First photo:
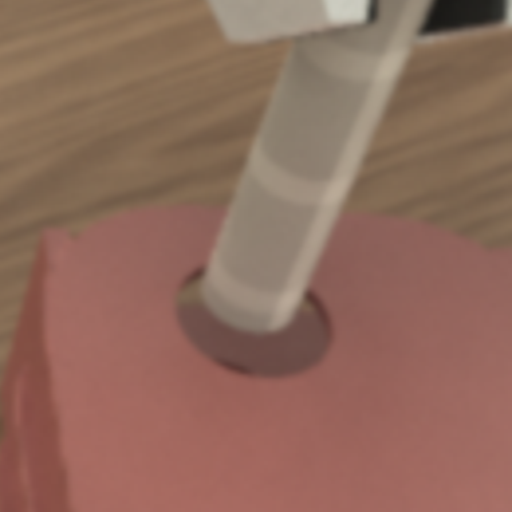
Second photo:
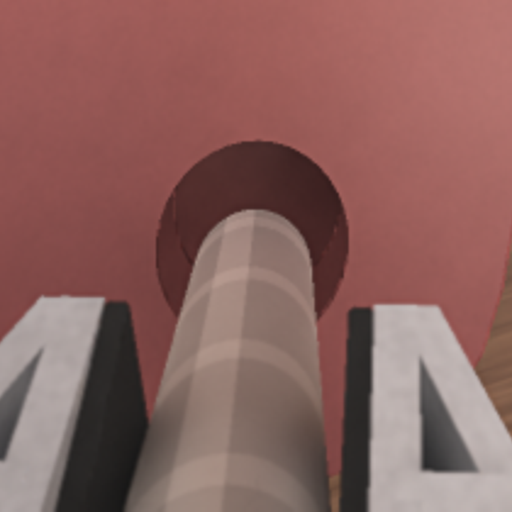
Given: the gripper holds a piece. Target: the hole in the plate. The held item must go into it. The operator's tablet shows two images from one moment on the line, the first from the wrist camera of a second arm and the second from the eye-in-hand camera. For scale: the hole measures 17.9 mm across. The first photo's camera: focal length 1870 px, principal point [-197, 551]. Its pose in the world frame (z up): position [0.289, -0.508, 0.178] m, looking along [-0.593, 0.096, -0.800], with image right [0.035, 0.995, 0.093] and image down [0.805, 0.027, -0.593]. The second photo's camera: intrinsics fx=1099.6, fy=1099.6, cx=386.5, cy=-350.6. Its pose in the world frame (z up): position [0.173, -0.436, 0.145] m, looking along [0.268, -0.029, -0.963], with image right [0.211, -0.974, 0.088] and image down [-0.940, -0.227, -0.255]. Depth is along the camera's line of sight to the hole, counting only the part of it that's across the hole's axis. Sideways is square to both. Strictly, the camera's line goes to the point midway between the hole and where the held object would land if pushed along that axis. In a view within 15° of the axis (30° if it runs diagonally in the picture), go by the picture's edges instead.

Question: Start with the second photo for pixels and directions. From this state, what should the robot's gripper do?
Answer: It's lined up and straight, so slide it straight in.
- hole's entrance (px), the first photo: [253, 317]
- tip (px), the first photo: [248, 296]
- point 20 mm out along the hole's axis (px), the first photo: [309, 183]
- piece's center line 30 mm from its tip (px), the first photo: [335, 84]
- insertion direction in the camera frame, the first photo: [-0.09, 0.59, 0.80]
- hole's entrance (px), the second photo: [252, 244]
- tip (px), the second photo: [252, 273]
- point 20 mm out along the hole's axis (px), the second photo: [245, 315]
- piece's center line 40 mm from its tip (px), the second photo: [232, 477]
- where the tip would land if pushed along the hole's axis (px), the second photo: [253, 270]
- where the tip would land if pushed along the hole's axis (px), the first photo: [245, 304]
